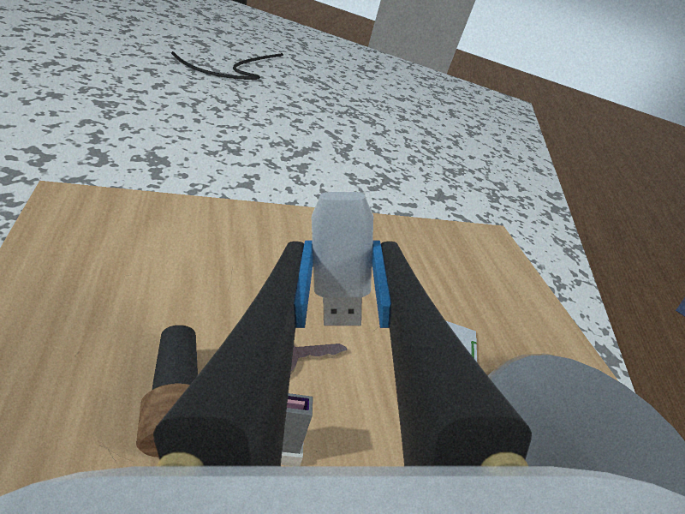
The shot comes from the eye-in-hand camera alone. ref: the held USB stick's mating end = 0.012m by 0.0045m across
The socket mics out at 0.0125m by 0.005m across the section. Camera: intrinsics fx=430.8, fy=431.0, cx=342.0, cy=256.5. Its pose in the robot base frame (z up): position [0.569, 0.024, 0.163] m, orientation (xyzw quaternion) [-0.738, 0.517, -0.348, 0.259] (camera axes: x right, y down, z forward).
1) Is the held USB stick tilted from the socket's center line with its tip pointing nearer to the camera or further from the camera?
Nearer
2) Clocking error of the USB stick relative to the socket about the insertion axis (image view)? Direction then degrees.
CW 3 deg
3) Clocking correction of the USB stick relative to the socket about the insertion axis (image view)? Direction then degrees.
CCW 3 deg
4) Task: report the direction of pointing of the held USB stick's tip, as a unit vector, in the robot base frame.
[-0.15, -0.28, -0.95]
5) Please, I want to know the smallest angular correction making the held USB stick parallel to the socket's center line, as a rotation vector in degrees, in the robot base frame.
[15, -3, -2]
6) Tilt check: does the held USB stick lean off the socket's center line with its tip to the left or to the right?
Right
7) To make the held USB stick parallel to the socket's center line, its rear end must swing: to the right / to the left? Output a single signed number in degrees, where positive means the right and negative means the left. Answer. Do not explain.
15
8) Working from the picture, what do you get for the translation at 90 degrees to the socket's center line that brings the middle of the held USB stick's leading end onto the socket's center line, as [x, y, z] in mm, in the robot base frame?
[-10.0, 8.1, 0.9]
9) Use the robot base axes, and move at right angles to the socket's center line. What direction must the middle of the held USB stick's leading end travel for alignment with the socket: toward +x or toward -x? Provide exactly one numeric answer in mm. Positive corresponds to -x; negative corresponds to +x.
10.0
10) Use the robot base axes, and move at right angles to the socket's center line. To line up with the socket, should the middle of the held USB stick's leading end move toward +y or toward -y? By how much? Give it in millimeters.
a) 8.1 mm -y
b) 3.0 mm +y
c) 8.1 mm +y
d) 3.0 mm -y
c
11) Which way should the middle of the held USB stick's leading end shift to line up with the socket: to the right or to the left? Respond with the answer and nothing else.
Left
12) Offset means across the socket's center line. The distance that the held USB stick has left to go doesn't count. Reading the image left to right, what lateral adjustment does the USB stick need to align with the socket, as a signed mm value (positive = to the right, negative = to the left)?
-8.3 mm
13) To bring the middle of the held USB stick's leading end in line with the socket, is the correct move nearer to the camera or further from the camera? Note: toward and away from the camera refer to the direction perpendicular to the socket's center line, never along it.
Nearer
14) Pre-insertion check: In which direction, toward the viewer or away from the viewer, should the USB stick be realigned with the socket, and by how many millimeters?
Toward the viewer, 9.8 mm
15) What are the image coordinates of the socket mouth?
(291, 402)
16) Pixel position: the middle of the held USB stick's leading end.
(342, 322)
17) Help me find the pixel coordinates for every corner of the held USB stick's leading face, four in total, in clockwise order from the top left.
(324, 317), (360, 317), (361, 326), (323, 326)
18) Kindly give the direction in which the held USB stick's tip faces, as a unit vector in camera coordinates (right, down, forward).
[0.00, 0.89, 0.47]
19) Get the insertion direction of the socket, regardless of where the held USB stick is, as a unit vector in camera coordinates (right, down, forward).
[-0.24, 0.81, 0.53]
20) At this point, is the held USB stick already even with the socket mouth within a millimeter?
No
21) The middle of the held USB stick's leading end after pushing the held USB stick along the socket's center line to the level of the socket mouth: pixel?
(320, 387)
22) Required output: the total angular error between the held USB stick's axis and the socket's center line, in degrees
15
